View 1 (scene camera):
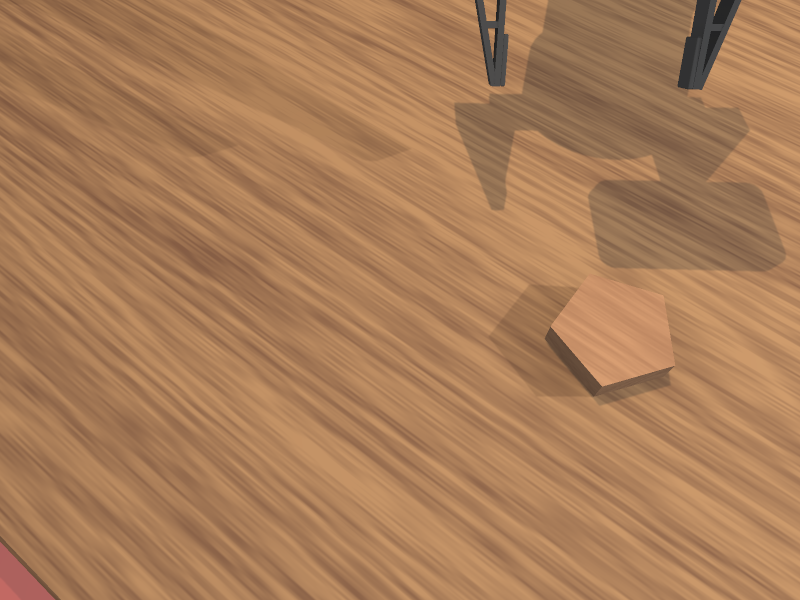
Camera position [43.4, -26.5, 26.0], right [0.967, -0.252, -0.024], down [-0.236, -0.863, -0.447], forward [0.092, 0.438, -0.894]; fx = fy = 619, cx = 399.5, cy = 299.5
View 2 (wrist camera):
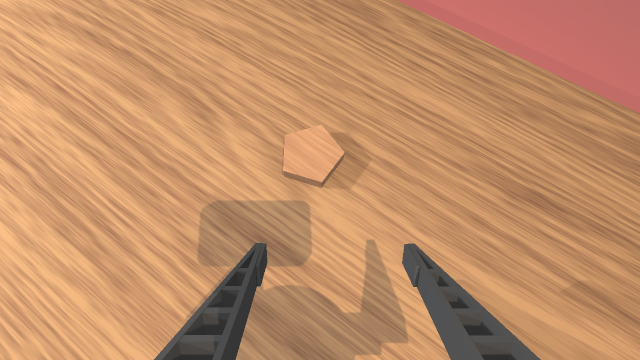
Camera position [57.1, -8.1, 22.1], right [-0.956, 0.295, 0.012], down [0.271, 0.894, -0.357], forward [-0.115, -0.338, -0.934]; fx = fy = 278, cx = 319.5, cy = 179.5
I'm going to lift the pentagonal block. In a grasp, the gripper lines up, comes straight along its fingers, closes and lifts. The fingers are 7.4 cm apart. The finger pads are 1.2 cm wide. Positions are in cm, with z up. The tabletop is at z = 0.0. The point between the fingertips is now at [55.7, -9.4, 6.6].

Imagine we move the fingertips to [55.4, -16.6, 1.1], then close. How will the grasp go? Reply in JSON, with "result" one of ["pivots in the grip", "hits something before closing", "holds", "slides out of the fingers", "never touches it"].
{"result": "slides out of the fingers"}

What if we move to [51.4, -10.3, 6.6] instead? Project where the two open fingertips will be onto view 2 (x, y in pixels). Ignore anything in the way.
[337, 215] and [465, 216]

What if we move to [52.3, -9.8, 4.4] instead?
[323, 234] and [439, 235]

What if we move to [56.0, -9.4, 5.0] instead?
[266, 257] and [390, 257]

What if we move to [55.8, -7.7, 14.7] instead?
[224, 285] and [520, 286]

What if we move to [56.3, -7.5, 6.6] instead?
[263, 292] and [406, 293]

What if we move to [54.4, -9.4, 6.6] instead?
[290, 245] and [425, 246]

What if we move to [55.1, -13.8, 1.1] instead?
[272, 204] and [367, 204]

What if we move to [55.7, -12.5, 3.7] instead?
[263, 213] and [372, 213]
